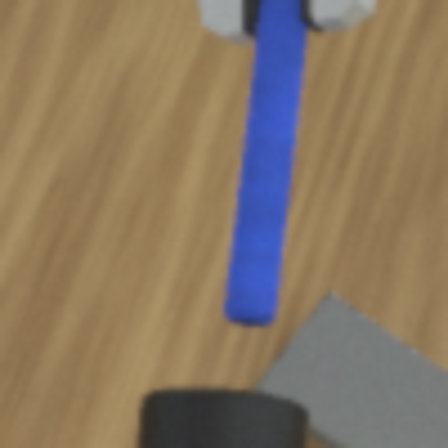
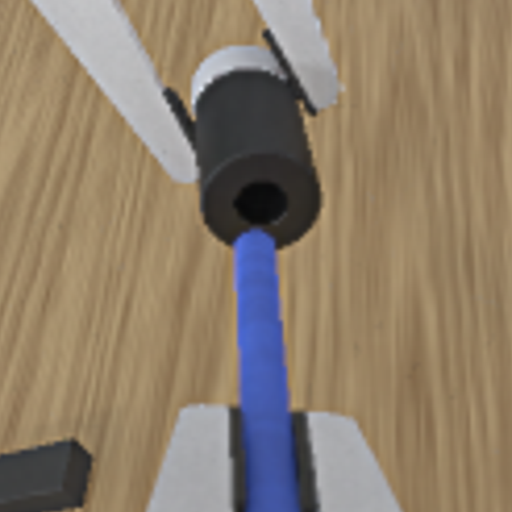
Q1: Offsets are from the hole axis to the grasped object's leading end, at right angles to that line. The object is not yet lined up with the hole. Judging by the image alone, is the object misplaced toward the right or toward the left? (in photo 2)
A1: Toward the left
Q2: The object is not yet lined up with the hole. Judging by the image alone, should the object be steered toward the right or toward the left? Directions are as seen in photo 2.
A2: Toward the right
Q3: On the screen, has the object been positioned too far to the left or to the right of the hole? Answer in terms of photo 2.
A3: It has been positioned too far to the left.
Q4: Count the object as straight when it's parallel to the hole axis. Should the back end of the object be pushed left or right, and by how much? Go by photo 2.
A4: Right, 3°
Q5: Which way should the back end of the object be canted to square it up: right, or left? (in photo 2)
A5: It should be canted right.
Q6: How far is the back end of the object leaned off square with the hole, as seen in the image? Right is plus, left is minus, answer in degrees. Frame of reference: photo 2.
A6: -3°
